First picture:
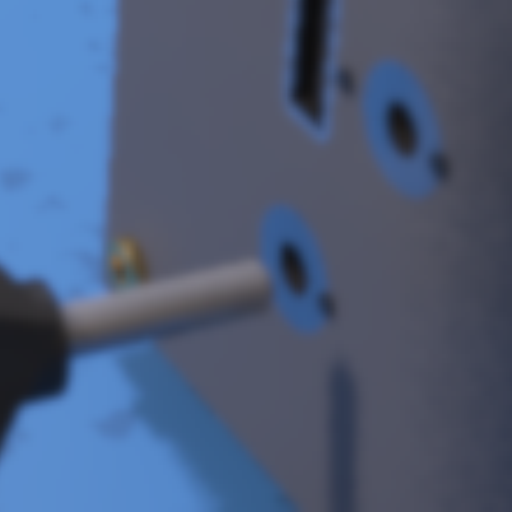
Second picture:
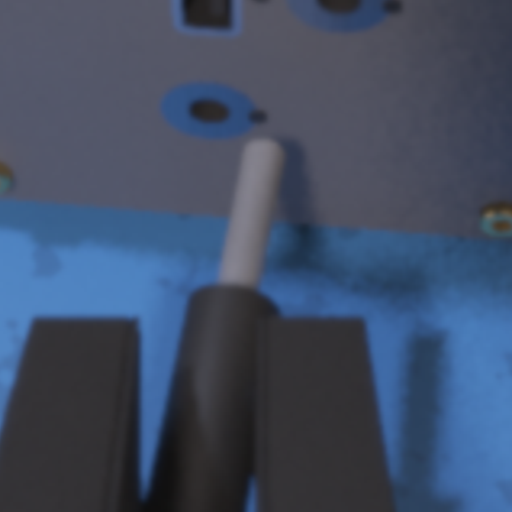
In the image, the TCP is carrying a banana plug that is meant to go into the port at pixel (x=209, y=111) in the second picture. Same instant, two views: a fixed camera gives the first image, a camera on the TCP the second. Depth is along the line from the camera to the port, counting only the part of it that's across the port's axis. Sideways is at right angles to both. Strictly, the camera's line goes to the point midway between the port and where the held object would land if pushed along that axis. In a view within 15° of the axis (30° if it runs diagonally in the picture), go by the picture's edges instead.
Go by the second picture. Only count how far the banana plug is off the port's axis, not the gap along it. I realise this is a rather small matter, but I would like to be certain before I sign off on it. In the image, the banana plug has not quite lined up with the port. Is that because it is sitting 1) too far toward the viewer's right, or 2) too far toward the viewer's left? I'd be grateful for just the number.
1

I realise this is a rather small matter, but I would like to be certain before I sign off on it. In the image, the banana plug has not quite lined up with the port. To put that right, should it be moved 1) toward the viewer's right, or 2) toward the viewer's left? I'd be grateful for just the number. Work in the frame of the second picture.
2

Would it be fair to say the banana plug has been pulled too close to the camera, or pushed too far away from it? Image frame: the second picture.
pulled

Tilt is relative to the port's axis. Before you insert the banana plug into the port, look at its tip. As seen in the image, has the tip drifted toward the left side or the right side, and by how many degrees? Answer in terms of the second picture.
The right side, 4 degrees

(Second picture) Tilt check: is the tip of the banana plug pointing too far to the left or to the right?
right

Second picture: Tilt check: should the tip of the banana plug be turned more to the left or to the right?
left
